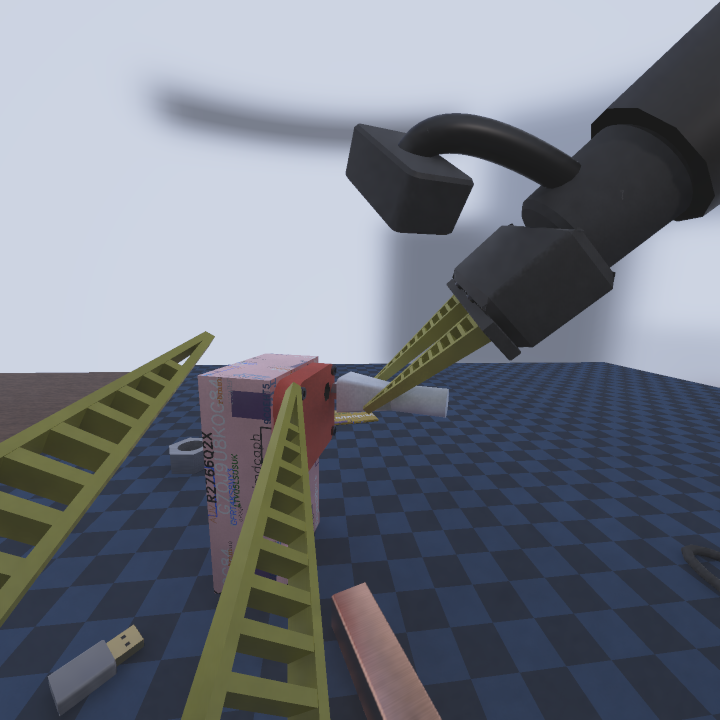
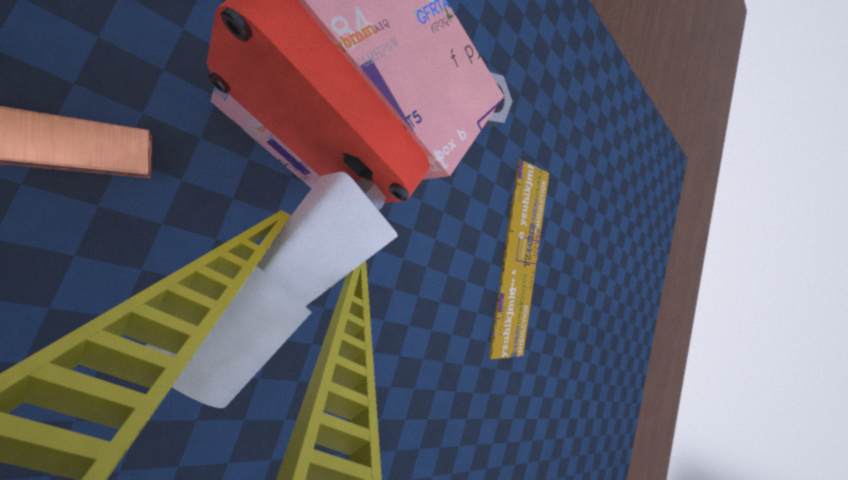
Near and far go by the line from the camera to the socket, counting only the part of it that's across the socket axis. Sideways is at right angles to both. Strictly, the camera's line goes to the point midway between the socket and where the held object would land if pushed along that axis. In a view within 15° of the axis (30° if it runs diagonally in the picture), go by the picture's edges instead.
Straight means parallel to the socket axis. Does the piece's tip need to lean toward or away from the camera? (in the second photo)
It needs to lean toward the camera.
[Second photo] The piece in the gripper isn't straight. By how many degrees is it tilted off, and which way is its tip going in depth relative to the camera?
2°, tip away from the camera
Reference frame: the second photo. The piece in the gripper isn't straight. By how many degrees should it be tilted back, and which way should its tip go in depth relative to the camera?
2°, tip toward the camera
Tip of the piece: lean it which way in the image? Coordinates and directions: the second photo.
Left
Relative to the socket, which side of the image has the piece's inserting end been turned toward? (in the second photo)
Right
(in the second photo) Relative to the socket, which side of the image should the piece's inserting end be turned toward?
Left
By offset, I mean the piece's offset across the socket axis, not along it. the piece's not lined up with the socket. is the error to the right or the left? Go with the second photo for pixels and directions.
to the right
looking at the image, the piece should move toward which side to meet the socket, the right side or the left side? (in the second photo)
the left side
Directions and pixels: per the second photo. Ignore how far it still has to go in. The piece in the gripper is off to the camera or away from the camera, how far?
Away from the camera, 4 mm.
